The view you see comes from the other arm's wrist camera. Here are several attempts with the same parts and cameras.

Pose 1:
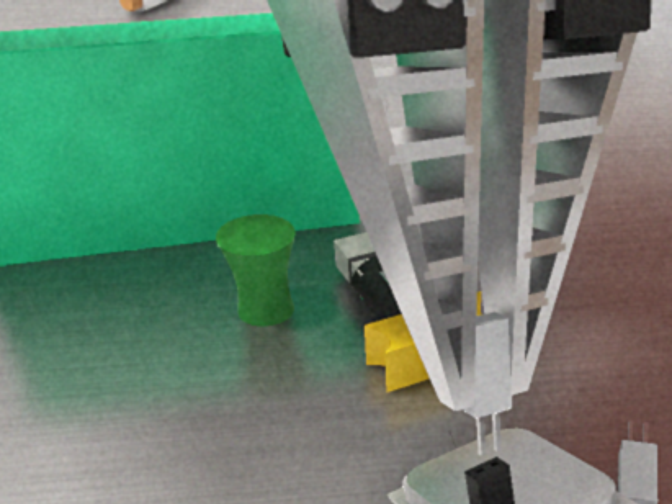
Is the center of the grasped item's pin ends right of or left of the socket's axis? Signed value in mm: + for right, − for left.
+1

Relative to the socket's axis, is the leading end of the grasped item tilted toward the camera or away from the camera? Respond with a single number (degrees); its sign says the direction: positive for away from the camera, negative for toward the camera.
-3

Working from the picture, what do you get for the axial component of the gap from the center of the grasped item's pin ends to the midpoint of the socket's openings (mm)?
3 mm

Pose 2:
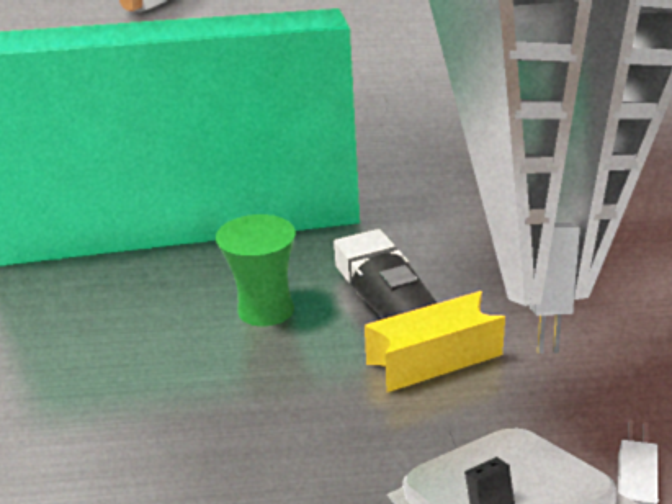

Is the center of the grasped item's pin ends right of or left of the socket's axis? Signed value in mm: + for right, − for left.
+15

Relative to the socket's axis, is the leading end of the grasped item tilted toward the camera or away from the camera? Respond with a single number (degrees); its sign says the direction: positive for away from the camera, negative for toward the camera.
-7

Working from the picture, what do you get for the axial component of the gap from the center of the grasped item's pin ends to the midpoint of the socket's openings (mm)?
11 mm

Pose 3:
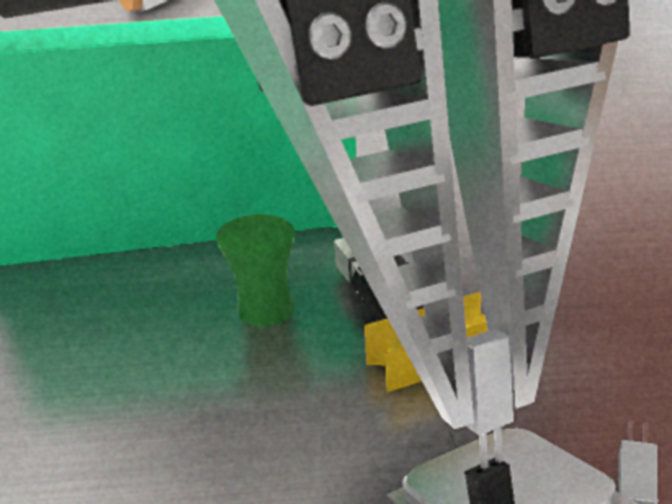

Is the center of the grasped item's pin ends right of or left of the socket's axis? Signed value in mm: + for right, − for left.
+1

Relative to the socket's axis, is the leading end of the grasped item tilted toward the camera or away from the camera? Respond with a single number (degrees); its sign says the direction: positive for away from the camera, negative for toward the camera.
+3

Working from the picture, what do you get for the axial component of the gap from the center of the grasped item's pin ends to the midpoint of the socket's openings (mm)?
0 mm

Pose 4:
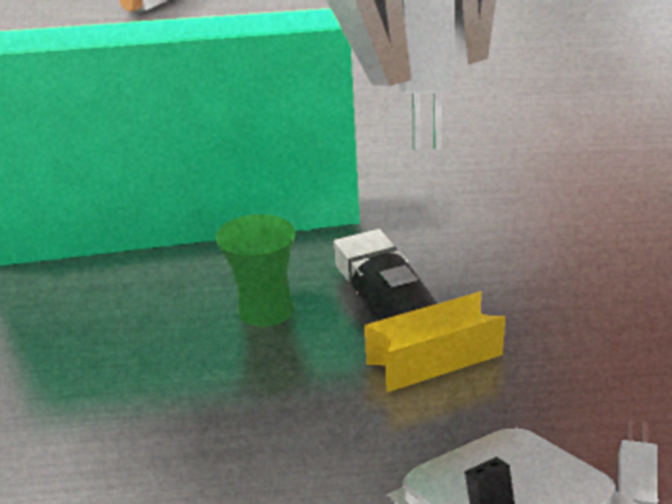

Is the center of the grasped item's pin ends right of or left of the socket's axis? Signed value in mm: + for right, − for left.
-2

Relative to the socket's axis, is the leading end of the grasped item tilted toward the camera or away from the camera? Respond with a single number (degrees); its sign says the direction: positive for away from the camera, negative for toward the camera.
-4

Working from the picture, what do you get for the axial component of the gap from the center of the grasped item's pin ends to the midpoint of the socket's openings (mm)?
62 mm

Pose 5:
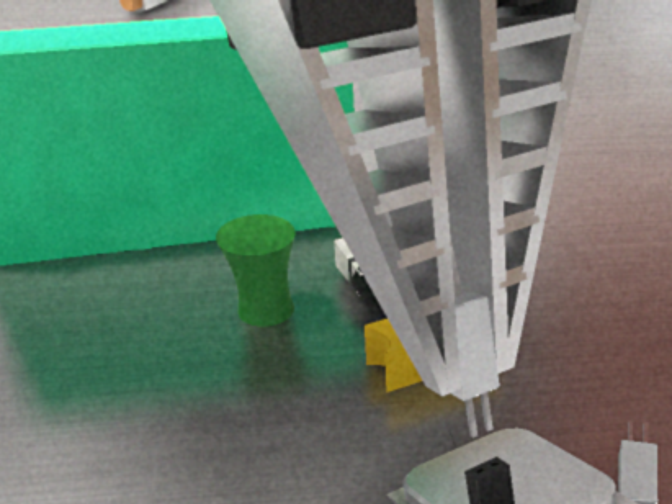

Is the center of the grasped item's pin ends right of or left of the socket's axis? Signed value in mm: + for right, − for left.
0

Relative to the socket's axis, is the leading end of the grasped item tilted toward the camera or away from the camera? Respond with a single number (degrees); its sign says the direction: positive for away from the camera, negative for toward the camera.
0

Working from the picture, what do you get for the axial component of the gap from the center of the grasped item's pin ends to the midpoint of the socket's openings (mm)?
8 mm

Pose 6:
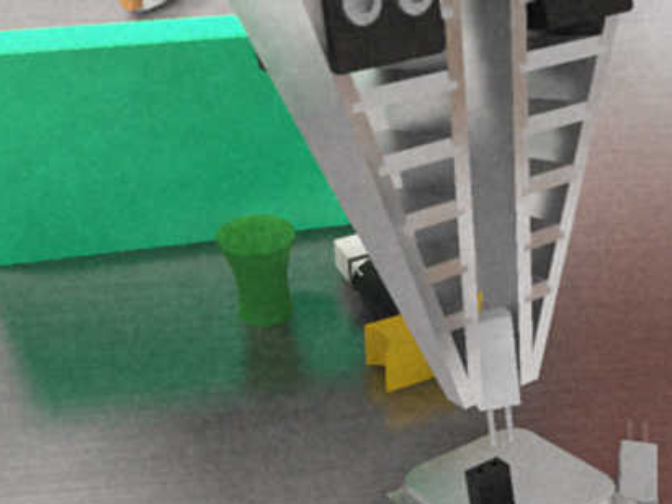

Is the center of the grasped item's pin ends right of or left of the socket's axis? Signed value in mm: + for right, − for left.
+4

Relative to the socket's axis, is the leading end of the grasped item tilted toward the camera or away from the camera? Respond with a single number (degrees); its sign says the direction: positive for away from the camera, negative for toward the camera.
+2

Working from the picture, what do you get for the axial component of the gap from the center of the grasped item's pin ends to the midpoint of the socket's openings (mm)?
4 mm

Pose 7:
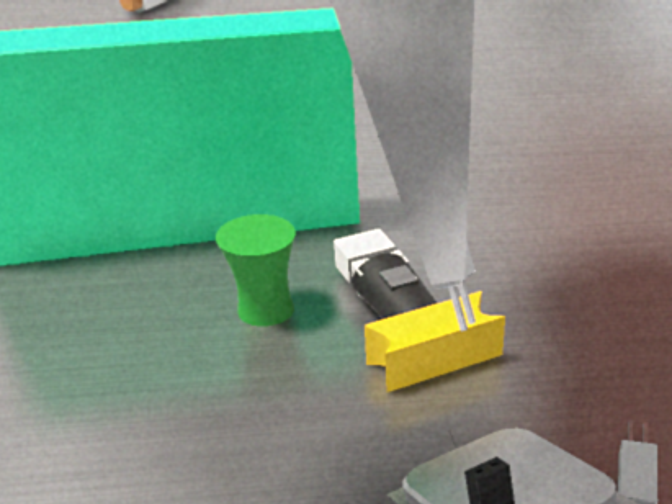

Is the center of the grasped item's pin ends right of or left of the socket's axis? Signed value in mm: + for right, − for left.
+1

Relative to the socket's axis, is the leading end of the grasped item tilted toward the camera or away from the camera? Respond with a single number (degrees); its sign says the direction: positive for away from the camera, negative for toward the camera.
-6

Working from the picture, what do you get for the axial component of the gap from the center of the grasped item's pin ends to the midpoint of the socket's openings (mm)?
28 mm

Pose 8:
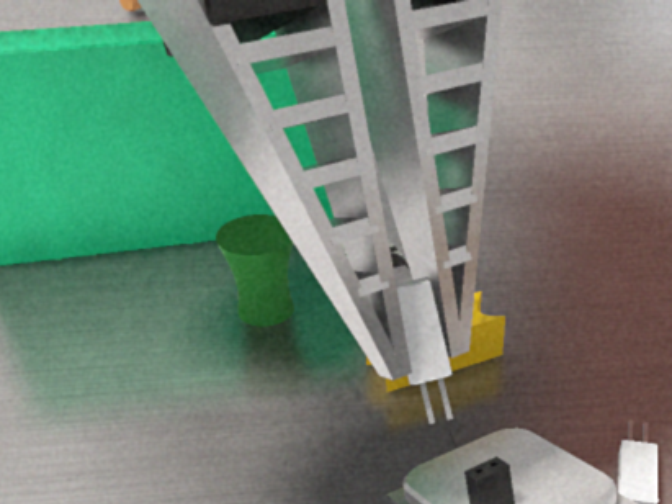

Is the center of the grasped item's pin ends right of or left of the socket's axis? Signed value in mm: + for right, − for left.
-7

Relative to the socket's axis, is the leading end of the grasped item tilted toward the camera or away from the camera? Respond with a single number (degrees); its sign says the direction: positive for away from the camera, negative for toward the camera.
-8

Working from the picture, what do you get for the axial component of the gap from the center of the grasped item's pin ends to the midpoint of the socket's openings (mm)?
11 mm
